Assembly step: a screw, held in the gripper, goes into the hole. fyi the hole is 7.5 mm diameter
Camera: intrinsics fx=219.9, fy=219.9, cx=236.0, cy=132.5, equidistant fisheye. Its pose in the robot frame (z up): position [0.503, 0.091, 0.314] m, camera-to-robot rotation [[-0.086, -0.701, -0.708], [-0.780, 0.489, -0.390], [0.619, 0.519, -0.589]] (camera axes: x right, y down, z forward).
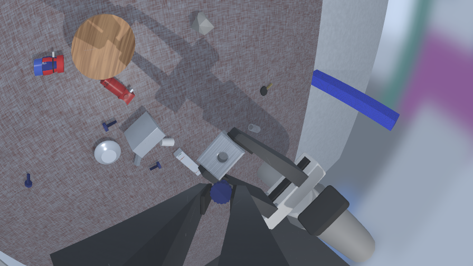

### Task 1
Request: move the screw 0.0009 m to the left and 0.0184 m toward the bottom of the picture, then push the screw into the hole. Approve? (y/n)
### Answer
No. That move goes the wrong way. Shift the screw 0.0009 m to the left and 0.0184 m toward the top of the picture. Then slide it straight in.
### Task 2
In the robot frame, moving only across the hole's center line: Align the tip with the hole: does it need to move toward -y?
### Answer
yes
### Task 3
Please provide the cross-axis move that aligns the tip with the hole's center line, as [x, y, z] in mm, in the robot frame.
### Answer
[13.8, -7.8, -9.4]
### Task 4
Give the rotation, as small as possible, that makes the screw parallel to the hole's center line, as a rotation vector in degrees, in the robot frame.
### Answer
[-1, 1, 1]
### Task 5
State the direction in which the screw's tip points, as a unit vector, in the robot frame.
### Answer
[-0.66, -0.42, -0.62]
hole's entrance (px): [222, 157]
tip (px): [223, 183]
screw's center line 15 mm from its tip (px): [222, 189]
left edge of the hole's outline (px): [217, 157]
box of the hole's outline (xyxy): [217, 152, 227, 162]
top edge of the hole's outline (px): [222, 152]
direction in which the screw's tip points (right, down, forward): [0.01, -0.06, 1.00]
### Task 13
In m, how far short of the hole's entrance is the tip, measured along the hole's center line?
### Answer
Unclear when looking along the axis: roughly 0.0000 to 0.0140 m. A look from the side would settle it.
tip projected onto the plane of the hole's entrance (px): [223, 182]
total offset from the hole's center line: 0.0184 m
